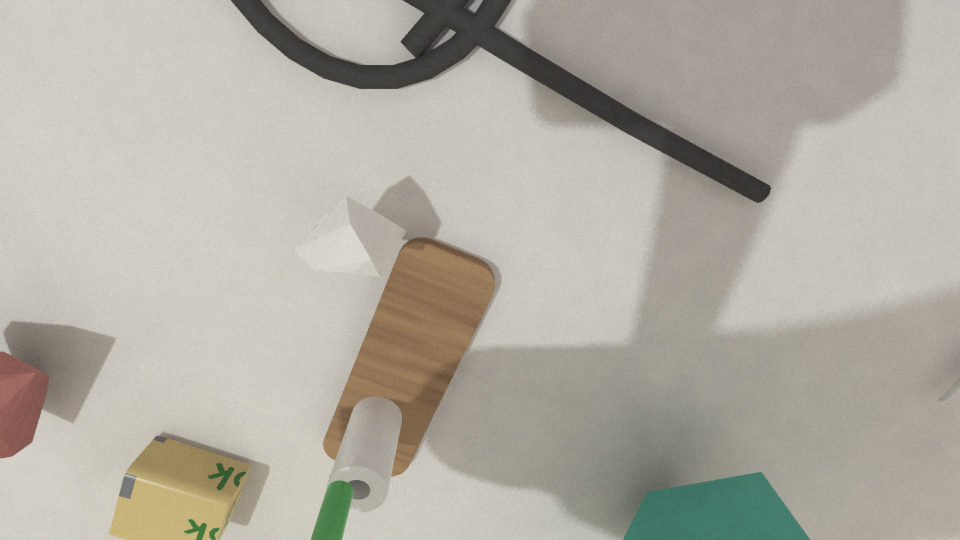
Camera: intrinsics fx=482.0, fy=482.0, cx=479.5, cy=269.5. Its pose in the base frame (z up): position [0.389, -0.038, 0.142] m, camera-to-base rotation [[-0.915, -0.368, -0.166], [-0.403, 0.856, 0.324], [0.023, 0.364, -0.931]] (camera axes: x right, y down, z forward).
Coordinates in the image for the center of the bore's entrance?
(357, 489)

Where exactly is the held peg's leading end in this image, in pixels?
(340, 491)

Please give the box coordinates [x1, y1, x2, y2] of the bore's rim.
[344, 479, 370, 499]

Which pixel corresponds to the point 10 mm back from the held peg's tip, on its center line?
(331, 523)

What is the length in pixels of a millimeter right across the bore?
3.6

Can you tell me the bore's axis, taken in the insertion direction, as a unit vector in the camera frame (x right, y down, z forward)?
[-0.02, -0.36, 0.93]

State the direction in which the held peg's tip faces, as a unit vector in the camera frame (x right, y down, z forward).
[-0.05, -0.35, 0.94]

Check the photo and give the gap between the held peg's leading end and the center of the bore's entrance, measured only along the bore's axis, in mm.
8.8 mm

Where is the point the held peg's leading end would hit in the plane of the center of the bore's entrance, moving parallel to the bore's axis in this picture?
(348, 465)

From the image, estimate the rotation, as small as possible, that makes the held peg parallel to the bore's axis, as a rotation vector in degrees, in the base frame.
[-2, 1, 0]

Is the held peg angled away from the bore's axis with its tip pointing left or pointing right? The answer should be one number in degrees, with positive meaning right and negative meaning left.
-1

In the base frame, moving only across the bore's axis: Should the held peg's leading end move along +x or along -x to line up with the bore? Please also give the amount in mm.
-x, 5.1 mm

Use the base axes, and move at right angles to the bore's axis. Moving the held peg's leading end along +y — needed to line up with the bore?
Yes

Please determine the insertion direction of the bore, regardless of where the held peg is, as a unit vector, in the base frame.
[0.00, 0.00, -1.00]

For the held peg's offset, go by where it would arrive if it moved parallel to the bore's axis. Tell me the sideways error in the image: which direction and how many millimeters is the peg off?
Left, 4.3 mm

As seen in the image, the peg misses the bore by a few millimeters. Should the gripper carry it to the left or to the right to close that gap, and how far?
To the right, 4.3 mm

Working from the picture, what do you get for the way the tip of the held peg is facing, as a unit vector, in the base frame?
[0.02, 0.03, -1.00]

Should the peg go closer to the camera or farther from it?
Farther

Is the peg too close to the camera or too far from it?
Too close
